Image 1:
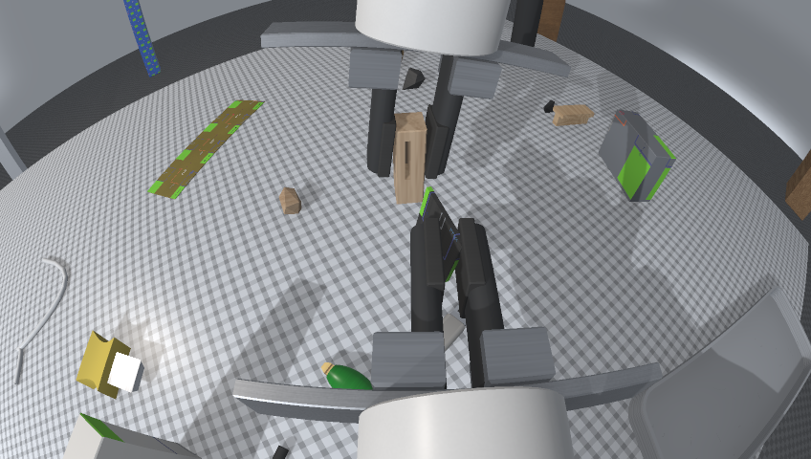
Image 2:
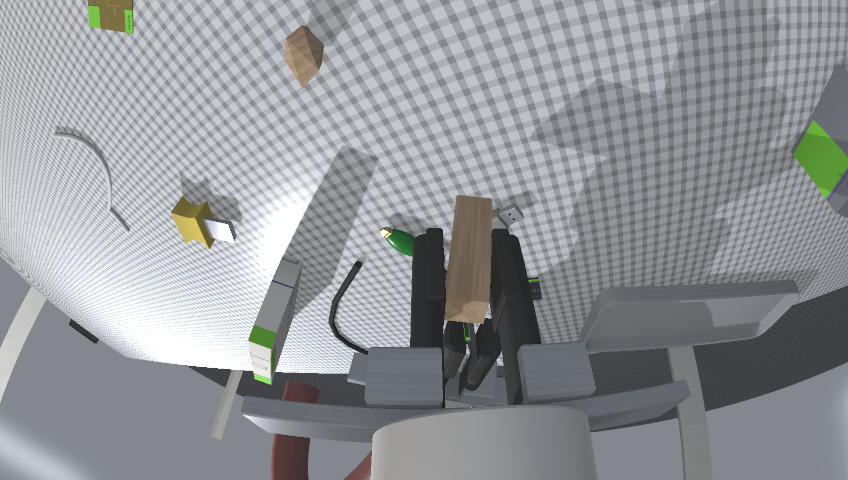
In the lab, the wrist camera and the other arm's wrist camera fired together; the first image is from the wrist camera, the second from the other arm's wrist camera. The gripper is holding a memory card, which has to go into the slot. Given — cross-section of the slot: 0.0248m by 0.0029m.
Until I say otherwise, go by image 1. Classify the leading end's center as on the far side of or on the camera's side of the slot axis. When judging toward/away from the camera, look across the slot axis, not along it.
far side

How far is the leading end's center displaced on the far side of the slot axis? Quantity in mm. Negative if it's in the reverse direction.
1.9
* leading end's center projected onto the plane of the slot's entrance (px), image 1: (413, 163)
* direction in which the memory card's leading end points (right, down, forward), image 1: [-0.36, -0.74, 0.56]
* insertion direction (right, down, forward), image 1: [-0.12, -0.79, 0.60]

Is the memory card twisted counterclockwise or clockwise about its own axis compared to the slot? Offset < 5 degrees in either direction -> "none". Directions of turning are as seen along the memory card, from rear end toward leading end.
clockwise
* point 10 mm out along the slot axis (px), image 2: (461, 294)

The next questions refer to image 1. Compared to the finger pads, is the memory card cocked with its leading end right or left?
left
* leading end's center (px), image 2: (464, 314)

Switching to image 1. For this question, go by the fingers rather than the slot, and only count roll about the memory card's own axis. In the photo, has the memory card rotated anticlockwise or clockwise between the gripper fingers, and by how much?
It has rotated 11° clockwise between the fingers.

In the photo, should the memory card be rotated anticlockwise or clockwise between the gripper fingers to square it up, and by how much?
It should be rotated 11° anticlockwise between the fingers.
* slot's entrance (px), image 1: (408, 161)
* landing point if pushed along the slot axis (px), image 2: (470, 278)
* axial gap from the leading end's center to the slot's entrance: 29.2 mm
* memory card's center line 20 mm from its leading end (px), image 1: (442, 241)

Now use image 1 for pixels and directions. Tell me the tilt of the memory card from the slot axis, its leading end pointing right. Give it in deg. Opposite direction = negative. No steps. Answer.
-14

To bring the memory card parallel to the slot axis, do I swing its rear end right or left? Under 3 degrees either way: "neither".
left
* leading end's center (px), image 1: (422, 207)
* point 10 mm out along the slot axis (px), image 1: (410, 175)
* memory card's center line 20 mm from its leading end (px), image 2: (470, 333)
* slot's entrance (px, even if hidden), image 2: (463, 281)
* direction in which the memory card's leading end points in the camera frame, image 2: [-0.26, -0.64, -0.72]

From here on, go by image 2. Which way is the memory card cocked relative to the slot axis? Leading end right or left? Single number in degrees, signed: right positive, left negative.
-14

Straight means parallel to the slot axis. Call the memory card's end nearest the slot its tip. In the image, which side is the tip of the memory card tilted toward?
Left
